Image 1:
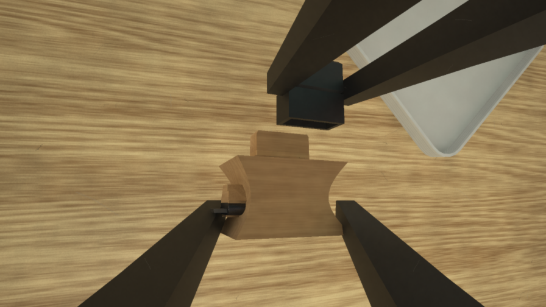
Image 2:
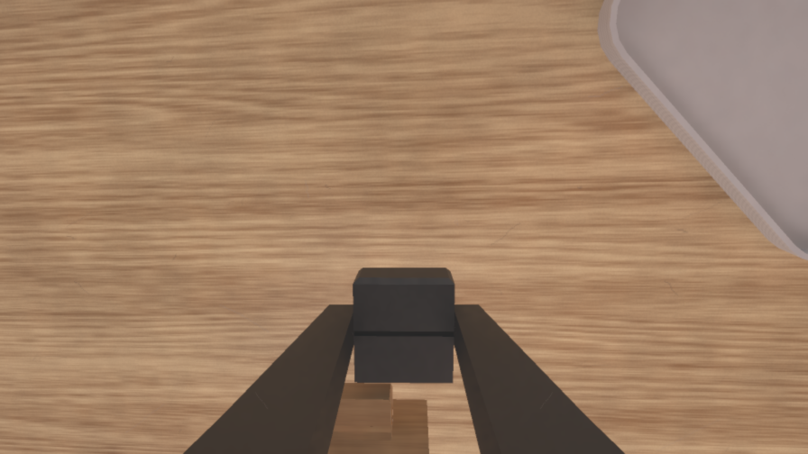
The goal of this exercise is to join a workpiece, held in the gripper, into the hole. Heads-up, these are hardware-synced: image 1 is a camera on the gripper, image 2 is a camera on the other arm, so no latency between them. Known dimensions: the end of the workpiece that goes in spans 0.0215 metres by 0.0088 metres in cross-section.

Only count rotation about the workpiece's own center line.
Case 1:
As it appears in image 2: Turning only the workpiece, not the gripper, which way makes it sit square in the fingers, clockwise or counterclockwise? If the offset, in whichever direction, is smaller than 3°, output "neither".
Clockwise
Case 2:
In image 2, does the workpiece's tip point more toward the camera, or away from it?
Toward
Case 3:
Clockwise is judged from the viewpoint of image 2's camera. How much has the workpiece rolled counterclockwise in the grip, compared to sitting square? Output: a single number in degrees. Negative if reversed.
23
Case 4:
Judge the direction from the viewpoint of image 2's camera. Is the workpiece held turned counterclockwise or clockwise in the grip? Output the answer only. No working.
Counterclockwise
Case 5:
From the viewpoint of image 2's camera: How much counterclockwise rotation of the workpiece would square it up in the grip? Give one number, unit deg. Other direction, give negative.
-23
